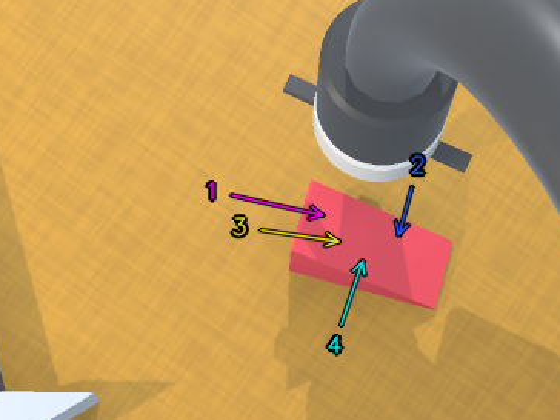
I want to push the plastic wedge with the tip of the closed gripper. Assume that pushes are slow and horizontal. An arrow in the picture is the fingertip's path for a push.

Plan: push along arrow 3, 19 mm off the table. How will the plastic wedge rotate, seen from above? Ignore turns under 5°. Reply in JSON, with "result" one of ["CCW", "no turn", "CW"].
{"result": "no turn"}
